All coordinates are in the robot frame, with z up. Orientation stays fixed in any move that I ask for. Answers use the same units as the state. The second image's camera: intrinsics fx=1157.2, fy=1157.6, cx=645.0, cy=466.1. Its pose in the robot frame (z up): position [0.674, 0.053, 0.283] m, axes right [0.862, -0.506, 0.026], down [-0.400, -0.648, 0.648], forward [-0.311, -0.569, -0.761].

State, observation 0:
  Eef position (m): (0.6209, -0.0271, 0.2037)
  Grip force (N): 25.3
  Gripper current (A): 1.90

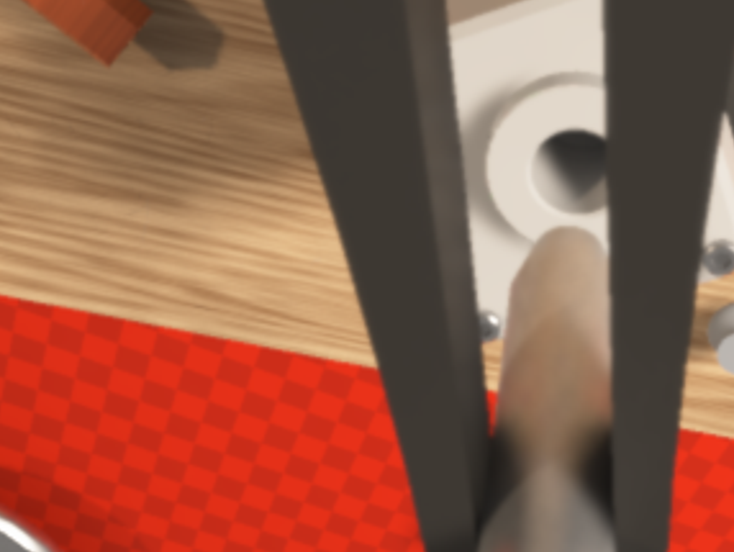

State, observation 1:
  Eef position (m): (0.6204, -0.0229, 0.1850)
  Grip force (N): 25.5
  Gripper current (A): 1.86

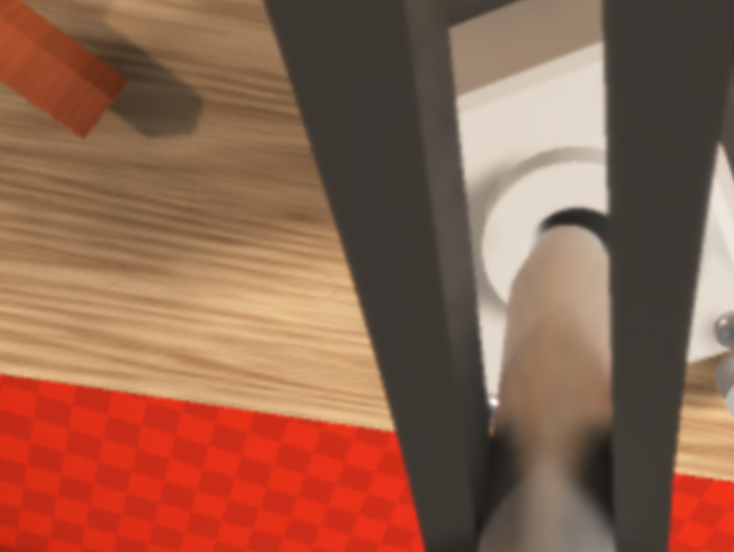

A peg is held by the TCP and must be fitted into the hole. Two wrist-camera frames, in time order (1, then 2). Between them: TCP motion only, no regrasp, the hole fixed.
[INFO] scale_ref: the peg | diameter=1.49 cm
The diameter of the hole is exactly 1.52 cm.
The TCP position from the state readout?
(0.6204, -0.0229, 0.1850)

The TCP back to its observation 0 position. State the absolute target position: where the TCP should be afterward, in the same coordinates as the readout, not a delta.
(0.6209, -0.0271, 0.2037)

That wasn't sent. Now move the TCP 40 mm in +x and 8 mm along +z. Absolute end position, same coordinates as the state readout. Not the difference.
(0.6604, -0.0229, 0.1930)
